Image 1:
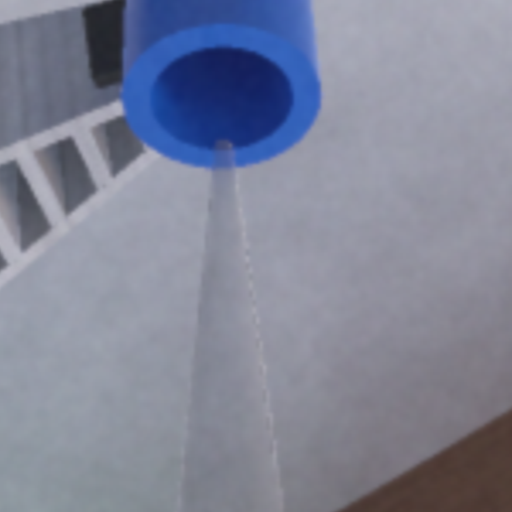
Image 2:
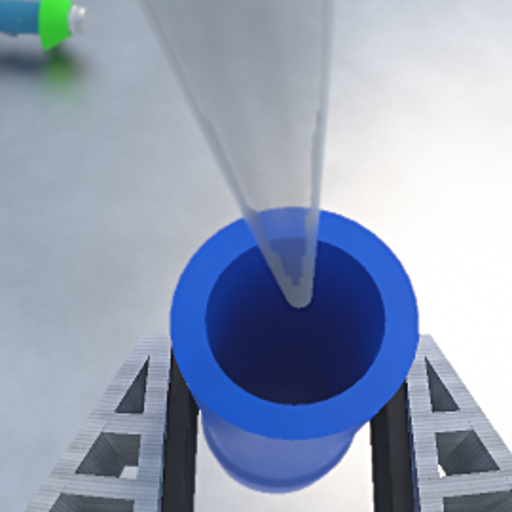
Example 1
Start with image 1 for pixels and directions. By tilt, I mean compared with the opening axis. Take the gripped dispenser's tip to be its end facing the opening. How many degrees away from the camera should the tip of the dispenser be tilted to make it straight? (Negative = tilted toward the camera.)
-6°
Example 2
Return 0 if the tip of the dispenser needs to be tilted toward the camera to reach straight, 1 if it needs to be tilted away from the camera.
0
